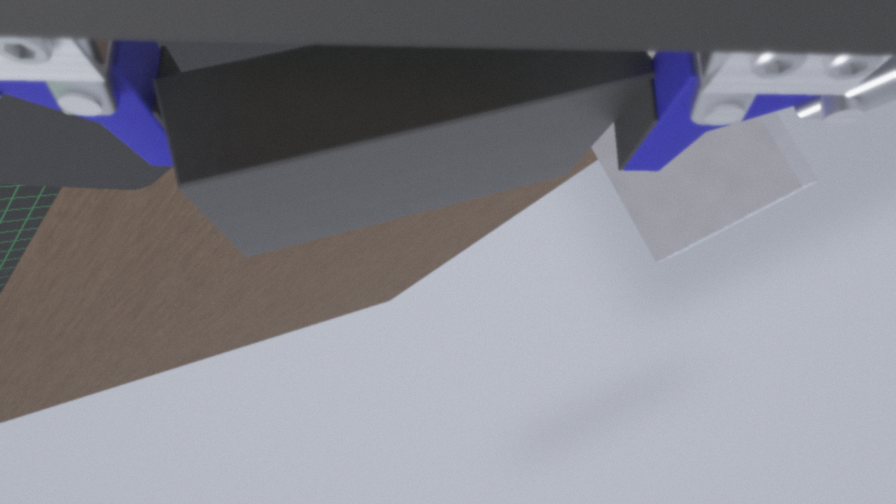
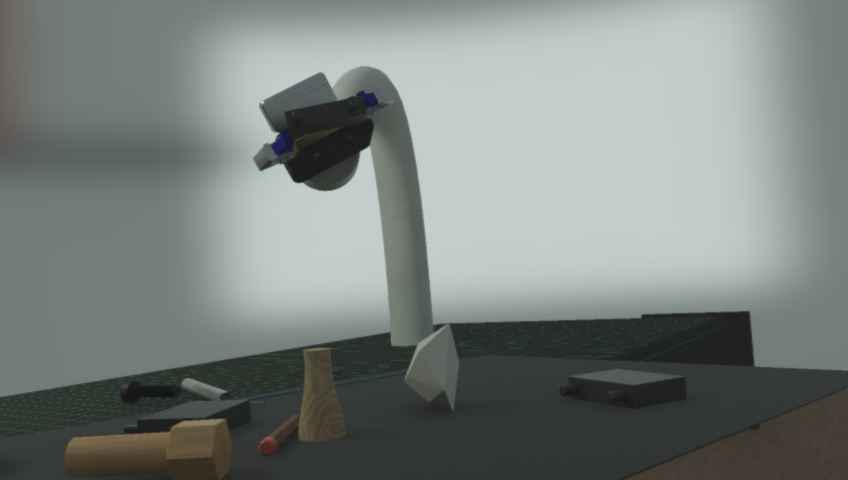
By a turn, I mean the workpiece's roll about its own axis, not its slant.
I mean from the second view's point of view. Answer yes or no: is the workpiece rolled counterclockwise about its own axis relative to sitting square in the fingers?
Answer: No

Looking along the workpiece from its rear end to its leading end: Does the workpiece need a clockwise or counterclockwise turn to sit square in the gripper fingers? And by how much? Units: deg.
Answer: Clockwise, 16°

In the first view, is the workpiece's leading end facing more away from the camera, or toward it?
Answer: Away

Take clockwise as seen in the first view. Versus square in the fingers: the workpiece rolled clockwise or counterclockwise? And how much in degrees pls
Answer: Counterclockwise, 16°
